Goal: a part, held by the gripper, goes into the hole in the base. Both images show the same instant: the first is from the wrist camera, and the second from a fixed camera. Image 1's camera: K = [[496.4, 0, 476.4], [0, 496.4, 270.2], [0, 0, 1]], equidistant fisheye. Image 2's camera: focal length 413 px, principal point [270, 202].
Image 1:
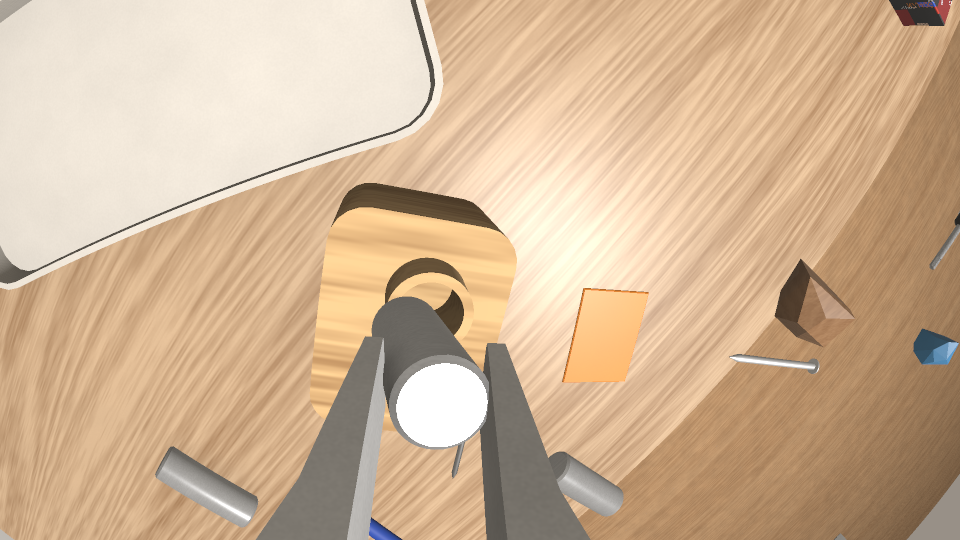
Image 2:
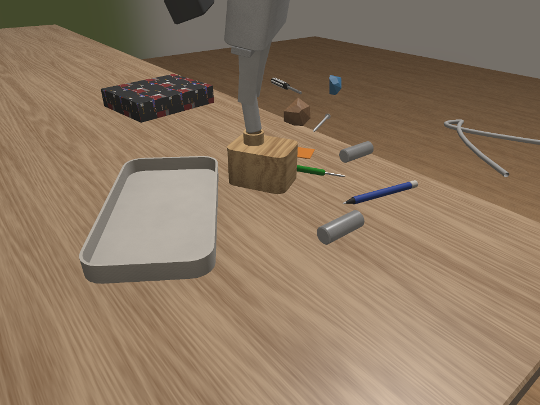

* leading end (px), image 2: [254, 130]
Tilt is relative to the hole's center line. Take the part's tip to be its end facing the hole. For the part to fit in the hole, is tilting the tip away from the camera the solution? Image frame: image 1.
No
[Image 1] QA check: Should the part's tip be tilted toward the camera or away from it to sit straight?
The tip should be tilted 9° toward the camera.
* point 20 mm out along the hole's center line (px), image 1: [438, 350]
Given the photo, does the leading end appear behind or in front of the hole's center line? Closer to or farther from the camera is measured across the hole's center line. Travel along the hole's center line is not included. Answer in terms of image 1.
behind
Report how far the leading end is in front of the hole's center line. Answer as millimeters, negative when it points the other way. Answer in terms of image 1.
-1
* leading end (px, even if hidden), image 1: [405, 328]
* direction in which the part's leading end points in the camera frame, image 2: [0.14, 0.90, 0.41]
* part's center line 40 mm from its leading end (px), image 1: [434, 389]
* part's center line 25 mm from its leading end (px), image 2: [250, 107]
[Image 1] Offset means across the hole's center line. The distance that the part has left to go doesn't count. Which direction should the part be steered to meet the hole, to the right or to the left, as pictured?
It should be steered to the right.
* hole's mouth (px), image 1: [430, 314]
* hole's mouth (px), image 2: [253, 131]
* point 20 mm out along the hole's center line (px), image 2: [253, 114]
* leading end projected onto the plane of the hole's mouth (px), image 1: [404, 322]
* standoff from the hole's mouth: 4 mm
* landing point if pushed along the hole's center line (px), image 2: [254, 133]
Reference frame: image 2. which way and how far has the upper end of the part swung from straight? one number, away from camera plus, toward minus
+7°
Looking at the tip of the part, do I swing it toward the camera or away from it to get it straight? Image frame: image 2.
Away
